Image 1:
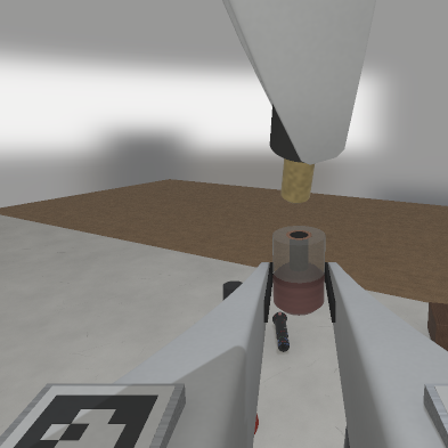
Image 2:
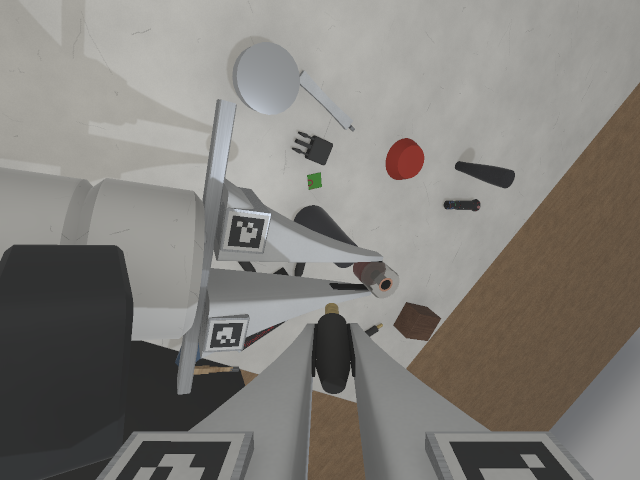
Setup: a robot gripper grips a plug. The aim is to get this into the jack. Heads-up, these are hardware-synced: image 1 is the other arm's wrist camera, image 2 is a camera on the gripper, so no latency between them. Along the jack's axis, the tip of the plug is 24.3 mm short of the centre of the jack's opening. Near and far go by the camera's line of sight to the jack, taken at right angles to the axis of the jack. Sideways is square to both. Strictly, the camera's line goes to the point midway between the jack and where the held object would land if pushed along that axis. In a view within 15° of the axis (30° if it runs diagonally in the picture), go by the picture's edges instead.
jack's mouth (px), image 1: (298, 234)
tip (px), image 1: (295, 197)
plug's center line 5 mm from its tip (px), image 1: (297, 175)
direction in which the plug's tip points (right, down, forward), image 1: [-0.10, 0.83, 0.55]
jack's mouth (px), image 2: (385, 284)
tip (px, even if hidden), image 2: (331, 307)
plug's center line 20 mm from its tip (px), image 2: (332, 341)
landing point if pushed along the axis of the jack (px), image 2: (311, 278)
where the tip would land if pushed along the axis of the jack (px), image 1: (295, 313)
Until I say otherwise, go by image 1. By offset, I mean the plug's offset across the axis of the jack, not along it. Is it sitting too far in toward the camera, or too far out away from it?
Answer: Too far in toward the camera
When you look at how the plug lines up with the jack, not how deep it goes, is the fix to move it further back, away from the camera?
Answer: Yes
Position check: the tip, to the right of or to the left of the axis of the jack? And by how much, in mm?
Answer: 0.9 mm left
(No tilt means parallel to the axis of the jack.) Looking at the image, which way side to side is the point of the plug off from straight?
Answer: Left
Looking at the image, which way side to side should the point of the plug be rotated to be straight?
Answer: Right
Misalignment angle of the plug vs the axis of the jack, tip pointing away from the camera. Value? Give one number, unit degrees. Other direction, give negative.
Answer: 21
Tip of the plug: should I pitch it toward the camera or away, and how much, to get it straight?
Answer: Toward, 21°
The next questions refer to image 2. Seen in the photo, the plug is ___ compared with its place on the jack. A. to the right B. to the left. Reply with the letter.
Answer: B
